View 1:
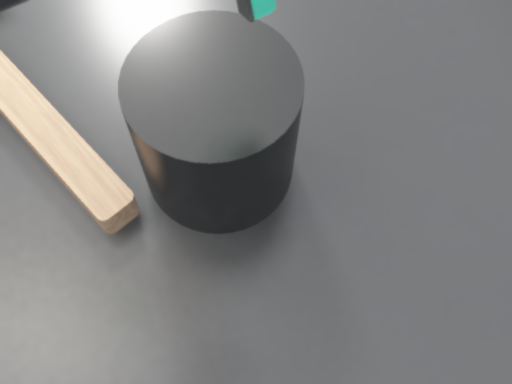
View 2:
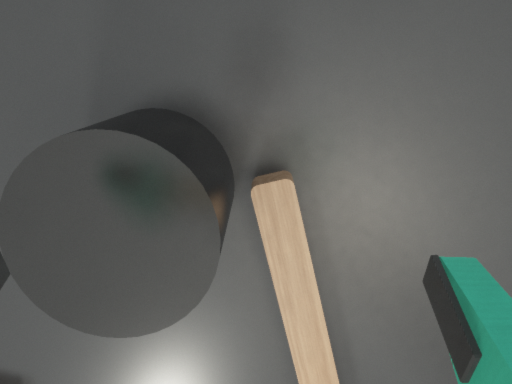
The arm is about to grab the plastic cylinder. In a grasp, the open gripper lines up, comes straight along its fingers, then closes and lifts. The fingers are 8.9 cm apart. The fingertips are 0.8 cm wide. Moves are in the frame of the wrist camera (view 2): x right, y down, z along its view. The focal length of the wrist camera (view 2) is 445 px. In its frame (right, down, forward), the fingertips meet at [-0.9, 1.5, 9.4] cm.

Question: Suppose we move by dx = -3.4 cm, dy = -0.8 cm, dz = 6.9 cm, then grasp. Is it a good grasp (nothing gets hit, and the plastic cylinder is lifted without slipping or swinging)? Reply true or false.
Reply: true
